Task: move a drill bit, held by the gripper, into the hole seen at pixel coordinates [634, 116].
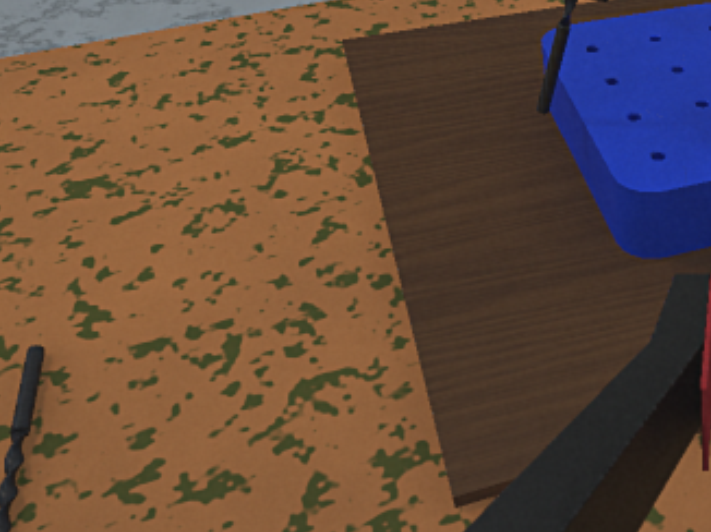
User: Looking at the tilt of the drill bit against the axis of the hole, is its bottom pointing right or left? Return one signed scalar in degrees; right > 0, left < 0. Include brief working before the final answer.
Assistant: Bottom at (542, 111)
30 mm back along its center line: (568, 10)
If it were straight, that would be at (532, 9)
The difference has a component of 35.5 px right
At about 4.04 px/mm, that's 35.5 / 4.04 = 8.8 mm
Its tail end leans asin(8.8 / 30) = 17° that way, so its bottom points left
So: -17
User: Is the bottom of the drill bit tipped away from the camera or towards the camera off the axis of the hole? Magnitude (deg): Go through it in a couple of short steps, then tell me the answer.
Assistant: If it were straight, the drill bit would be seen about 58° from end-on
It's seen about 61° from end-on
Its tail end leans 61 - 58 = 3° away from the camera, so its bottom points towards the camera
So: Towards, 3°
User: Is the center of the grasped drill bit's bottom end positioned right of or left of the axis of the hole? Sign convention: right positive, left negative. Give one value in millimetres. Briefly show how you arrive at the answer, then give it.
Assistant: Bottom at (542, 111), hole at (634, 116)
Gap along the axis ≈ 2.7 mm
Pushed straight in, it lands at (543, 119)
Its miss has a component of 91.1 px left
Scale that way ≈ 3.74 px/mm
Offset = 91.1 / 3.74 = 24.4 mm
So: -24.4
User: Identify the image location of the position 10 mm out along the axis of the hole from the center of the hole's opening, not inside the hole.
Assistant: (633, 84)
